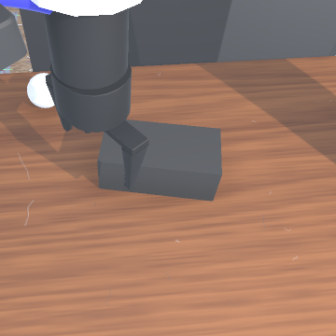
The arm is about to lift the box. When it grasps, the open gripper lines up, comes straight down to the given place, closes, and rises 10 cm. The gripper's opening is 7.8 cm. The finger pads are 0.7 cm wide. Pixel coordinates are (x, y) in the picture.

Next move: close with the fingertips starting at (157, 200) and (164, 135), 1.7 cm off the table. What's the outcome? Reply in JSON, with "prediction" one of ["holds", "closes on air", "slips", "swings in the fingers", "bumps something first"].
{"prediction": "holds"}
